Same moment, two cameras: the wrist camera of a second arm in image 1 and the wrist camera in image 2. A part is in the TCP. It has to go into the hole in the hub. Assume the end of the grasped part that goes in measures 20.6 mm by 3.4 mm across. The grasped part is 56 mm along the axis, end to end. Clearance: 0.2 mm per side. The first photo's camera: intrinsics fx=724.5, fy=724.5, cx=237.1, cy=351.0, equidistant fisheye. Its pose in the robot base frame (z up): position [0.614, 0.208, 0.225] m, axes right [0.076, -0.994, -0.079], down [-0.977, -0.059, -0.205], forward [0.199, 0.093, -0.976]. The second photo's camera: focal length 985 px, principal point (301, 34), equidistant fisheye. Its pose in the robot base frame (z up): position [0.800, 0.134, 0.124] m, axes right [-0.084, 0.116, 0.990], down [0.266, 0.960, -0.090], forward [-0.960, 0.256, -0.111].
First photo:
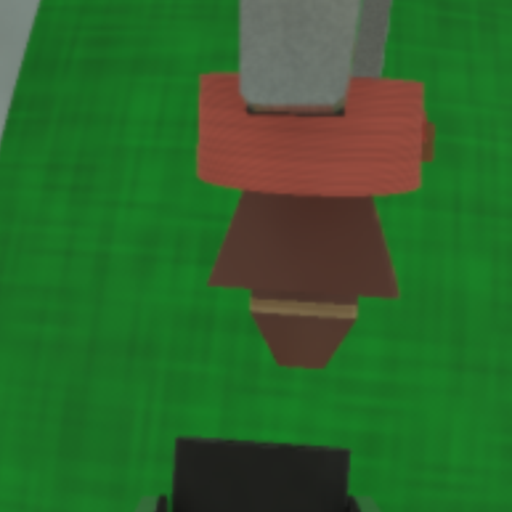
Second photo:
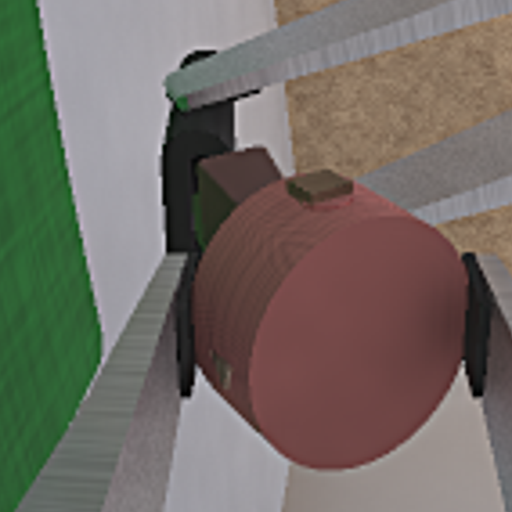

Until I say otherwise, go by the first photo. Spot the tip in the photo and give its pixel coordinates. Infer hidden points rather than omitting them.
(300, 366)

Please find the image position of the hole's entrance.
(270, 444)

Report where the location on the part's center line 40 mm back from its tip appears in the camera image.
(309, 165)

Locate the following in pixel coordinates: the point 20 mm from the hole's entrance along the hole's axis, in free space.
(277, 345)

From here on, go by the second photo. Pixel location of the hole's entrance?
(201, 205)

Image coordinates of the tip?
(198, 216)

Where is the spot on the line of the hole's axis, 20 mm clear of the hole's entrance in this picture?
(198, 250)

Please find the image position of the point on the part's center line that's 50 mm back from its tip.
(343, 331)

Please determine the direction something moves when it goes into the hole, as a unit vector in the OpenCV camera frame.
[-0.06, -0.25, 0.97]

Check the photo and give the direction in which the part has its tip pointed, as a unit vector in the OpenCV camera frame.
[-0.50, -0.17, 0.85]

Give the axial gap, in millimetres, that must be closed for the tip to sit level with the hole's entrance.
16.0 mm

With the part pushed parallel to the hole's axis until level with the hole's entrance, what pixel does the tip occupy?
(201, 182)

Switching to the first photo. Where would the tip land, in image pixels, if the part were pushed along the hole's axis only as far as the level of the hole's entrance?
(295, 446)

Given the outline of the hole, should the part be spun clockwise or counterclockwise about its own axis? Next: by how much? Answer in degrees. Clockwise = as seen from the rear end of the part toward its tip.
clockwise, 3 deg

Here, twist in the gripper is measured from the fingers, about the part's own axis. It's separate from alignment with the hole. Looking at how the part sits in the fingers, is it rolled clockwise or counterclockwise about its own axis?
counterclockwise

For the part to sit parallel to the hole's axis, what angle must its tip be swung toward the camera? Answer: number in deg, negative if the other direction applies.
27

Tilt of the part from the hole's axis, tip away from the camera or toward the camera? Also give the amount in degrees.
away, 27 deg

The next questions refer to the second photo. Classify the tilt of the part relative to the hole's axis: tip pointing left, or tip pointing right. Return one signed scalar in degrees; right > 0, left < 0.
-26

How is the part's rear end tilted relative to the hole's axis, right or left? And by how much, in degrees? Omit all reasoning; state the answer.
right, 26 deg
